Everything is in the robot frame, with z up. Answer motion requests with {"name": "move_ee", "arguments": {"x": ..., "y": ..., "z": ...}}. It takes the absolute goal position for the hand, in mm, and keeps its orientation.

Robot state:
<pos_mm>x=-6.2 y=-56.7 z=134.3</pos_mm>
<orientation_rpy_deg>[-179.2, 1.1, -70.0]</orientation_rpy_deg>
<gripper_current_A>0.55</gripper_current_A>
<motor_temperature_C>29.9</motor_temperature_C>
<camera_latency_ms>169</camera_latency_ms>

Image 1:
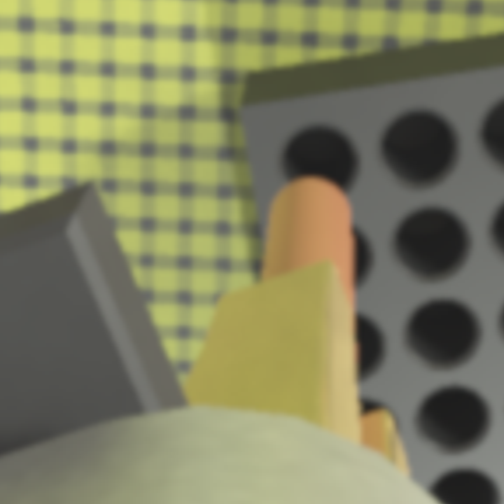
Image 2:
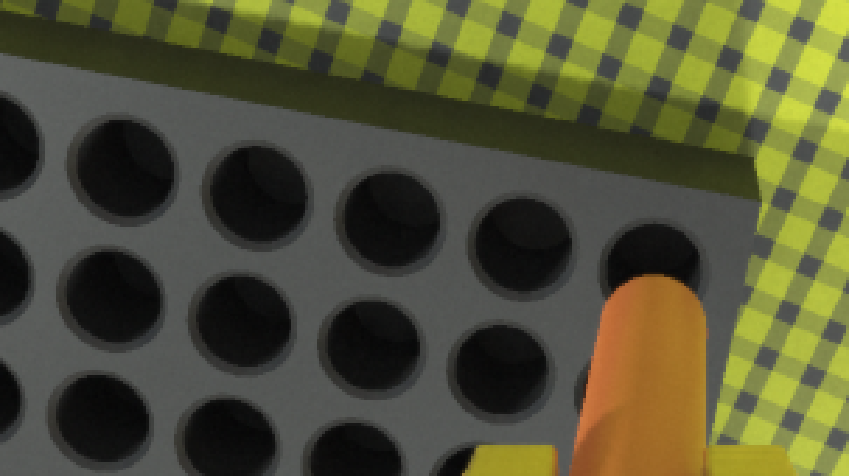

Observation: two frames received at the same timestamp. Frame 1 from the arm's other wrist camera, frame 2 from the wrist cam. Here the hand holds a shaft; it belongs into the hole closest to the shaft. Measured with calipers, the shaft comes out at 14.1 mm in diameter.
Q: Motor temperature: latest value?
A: 29.9 C
